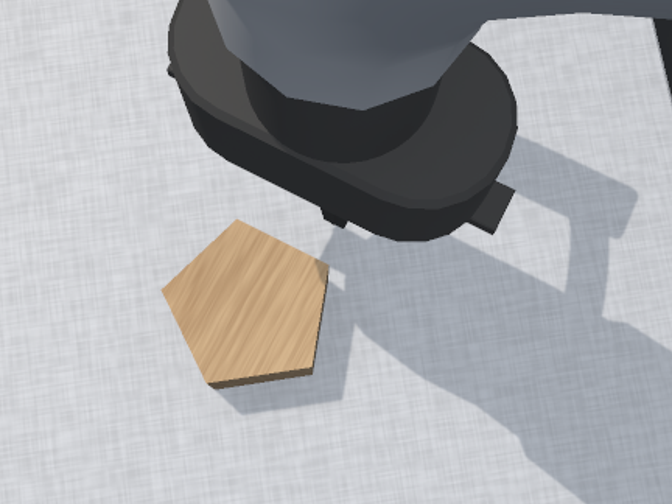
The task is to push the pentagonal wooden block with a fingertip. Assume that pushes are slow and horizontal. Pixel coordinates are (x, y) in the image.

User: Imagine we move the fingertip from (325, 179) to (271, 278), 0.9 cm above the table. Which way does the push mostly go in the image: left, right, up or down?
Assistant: down

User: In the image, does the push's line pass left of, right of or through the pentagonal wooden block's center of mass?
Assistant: Through it

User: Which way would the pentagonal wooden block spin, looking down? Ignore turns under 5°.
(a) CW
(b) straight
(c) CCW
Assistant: b
